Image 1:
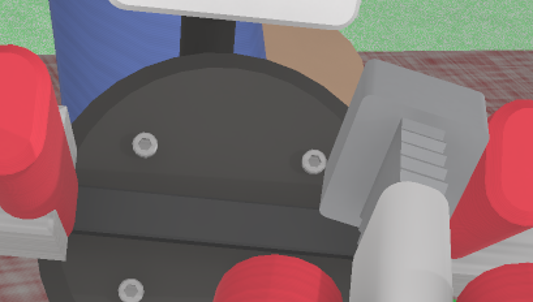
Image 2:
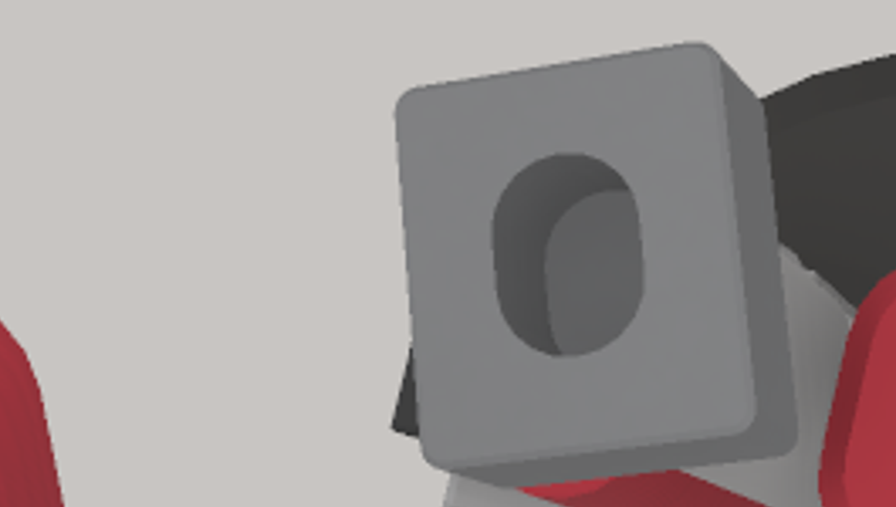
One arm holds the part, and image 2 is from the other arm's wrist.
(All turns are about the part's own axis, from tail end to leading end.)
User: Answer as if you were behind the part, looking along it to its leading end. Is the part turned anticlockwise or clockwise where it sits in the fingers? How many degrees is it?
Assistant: clockwise, 19°

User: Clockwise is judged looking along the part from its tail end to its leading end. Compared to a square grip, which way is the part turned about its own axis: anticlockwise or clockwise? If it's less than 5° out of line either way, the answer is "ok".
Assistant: clockwise
